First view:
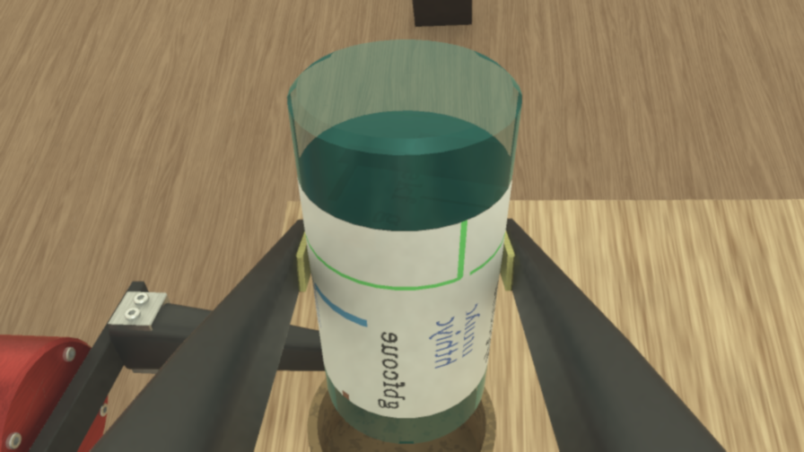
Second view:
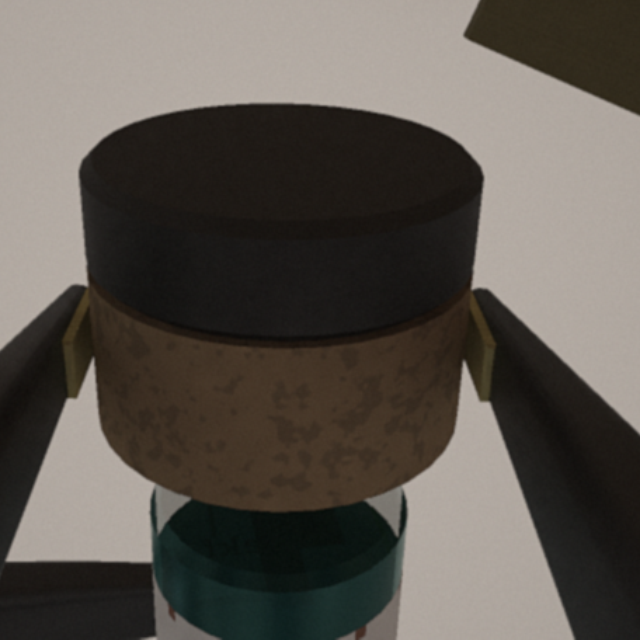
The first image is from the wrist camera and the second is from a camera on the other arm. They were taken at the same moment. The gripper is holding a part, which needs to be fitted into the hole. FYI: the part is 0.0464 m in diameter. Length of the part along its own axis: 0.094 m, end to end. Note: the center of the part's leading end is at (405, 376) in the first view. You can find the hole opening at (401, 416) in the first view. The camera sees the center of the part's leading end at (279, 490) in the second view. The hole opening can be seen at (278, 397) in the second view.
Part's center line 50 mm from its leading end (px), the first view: (405, 250)
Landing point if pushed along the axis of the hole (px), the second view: (280, 392)
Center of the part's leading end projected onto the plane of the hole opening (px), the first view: (406, 416)

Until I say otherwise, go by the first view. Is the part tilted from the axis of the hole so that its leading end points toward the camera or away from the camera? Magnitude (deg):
Away, 0.1°
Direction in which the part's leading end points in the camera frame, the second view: [0.02, -0.90, -0.43]

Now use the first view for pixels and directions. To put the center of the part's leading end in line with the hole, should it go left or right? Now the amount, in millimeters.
Left, 1 mm

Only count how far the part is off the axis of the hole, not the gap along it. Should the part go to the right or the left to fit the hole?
It should go to the left.
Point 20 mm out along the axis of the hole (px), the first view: (400, 378)
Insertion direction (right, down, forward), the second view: [0.02, -0.90, -0.43]
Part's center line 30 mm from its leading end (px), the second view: (276, 615)
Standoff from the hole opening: 21 mm

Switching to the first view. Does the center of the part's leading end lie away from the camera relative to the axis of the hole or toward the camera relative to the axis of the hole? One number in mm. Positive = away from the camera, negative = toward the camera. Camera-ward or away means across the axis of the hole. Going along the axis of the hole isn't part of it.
0
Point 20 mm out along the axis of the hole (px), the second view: (276, 492)

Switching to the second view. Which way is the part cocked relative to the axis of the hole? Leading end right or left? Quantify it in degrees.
Right, 0.1°
